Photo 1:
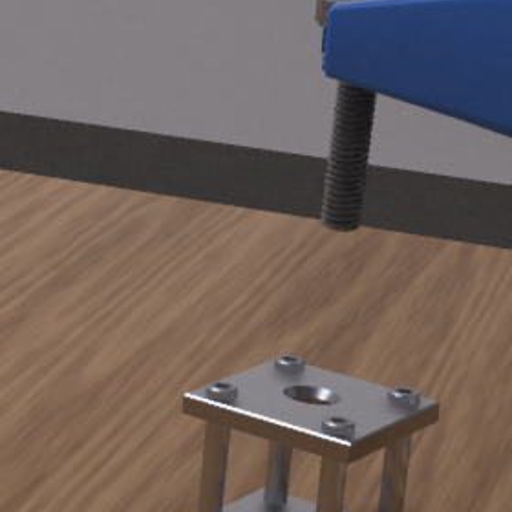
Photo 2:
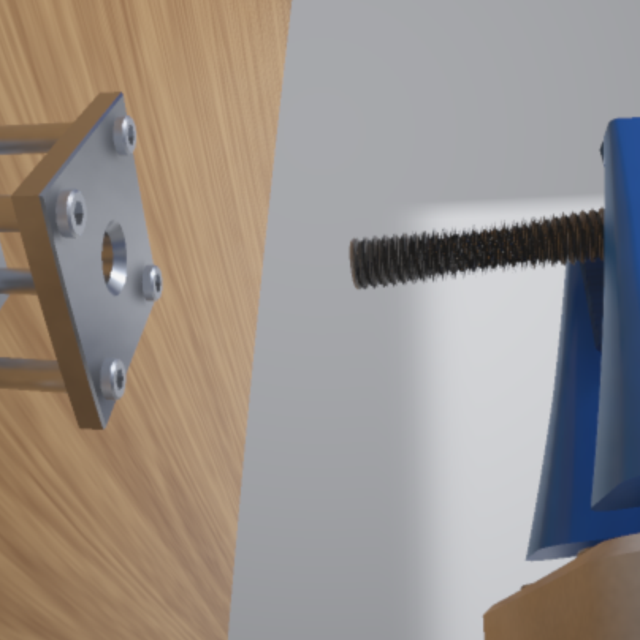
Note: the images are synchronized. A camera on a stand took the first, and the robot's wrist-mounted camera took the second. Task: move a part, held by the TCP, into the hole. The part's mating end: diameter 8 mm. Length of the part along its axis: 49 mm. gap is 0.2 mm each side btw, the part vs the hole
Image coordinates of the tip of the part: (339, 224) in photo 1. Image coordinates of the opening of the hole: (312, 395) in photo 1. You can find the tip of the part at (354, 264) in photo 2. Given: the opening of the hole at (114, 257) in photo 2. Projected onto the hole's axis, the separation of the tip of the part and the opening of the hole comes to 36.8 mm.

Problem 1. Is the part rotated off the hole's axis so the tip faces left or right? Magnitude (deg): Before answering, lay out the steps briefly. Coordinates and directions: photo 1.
Tip at (339, 224)
20 mm back along its center line: (351, 133)
If it were straight, that would be at (350, 129)
The difference has a component of 1.4 px right
At about 5.19 px/mm, that's 1.4 / 5.19 = 0.3 mm
Its rear end leans asin(0.3 / 20) = 1° that way, so its tip points left
So: left, 1°
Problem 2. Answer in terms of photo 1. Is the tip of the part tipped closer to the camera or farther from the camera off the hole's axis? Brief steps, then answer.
Tip at (339, 224)
20 mm back along its center line: (351, 133)
If it were straight, that would be at (350, 129)
The difference has a component of 3.0 px closer to the camera
At about 0.97 px/mm, that's 3.0 / 0.97 = 3.1 mm
Its rear end leans asin(3.1 / 20) = 9° that way, so its tip points farther from the camera
So: farther
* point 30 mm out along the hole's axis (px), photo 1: (327, 255)
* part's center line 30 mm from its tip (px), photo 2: (559, 239)
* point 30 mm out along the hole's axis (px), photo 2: (308, 255)
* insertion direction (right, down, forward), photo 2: [-1.00, 0.04, 0.07]
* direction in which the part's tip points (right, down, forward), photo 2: [-0.97, 0.13, 0.19]
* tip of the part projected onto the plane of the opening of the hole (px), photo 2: (113, 267)
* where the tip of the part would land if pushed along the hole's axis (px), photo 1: (321, 396)
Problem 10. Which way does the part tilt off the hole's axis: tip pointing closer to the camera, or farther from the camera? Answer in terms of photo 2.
farther
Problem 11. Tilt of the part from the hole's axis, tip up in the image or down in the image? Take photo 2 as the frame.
down
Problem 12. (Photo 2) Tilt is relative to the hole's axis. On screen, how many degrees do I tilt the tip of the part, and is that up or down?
4°, up
